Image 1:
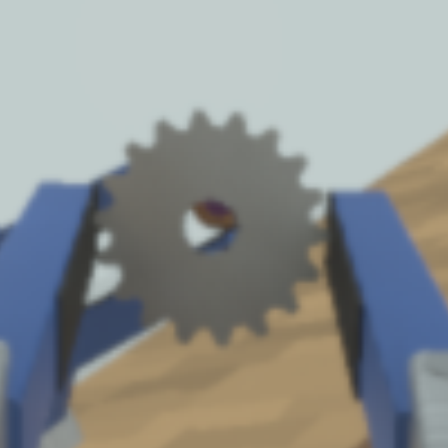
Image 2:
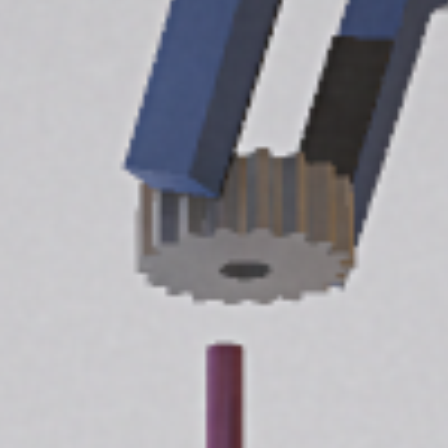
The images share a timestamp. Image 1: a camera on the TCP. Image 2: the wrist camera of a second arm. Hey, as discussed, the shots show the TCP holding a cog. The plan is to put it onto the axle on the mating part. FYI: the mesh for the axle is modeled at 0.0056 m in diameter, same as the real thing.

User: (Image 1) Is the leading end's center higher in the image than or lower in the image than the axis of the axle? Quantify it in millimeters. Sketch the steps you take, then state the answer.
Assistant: Leading end at [210, 225], axle at [220, 198]
Gap along the axis ≈ 11.3 mm
Pushed straight on, it lands at [211, 225]
Its miss has a component of 26.5 px down in the image
Scale that way ≈ 6.38 px/mm
Offset = 26.5 / 6.38 = 4.2 mm
=> lower, 4.2 mm
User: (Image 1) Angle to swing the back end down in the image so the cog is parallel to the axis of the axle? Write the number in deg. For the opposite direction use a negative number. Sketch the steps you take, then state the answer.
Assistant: Leading end at [210, 225]
10 mm back along its center line: [210, 226]
If it were straight, that would be at [210, 226]
The difference has a component of 0.0 px down in the image
At about 7.2 px/mm, that's 0.0 / 7.2 = 0.0 mm
Its back end leans asin(0.0 / 10) = 0° that way
=> 0
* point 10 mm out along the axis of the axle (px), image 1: [220, 197]
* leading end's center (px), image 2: [245, 270]
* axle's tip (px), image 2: [225, 348]
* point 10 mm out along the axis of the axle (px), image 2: [225, 285]
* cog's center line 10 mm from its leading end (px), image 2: [245, 208]
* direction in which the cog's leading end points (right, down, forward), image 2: [-0.01, 0.97, -0.25]
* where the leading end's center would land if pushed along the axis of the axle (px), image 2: [245, 342]
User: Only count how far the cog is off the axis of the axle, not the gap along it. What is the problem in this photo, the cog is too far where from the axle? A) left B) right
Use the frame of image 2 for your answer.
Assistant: B
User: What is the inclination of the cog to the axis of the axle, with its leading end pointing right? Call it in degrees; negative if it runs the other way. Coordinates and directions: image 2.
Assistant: 0
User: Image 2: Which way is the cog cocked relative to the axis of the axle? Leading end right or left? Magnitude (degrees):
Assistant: 0°
